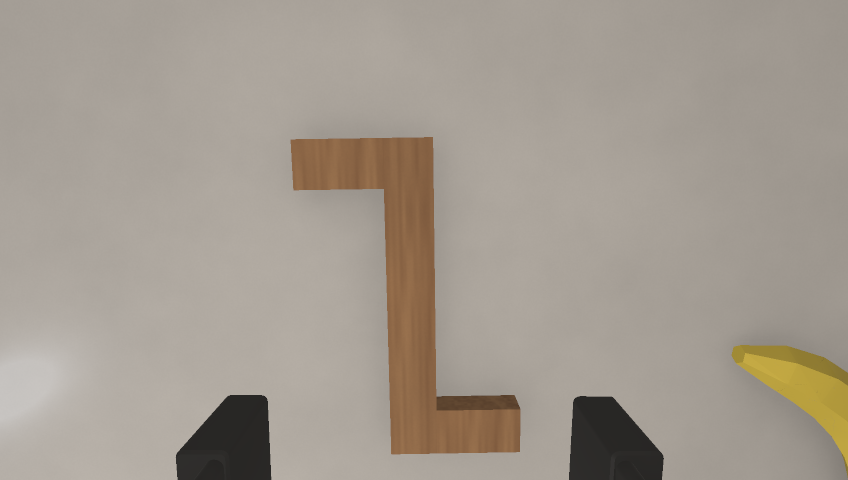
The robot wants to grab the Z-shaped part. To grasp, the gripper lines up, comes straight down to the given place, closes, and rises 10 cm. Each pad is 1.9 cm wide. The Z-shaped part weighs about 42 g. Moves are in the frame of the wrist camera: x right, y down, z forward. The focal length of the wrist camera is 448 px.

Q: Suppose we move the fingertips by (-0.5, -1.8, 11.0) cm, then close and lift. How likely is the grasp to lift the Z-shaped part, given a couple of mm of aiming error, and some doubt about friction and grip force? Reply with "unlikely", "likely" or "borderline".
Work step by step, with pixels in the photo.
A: Open fingertips: (339, 298) and (484, 298)
Their height above the table: 0.7 cm
Way in: clear.
The fingers overlap it by 0.7 cm from their tips.
Width at the pads: 2.1 cm
Once gripped, the pads press on it head-on.
Weight: about 42 g
Center of mass: (411, 299), 0.0 cm horizontally from the middle of where it's gripped
The pads can hold that.
Answer: likely
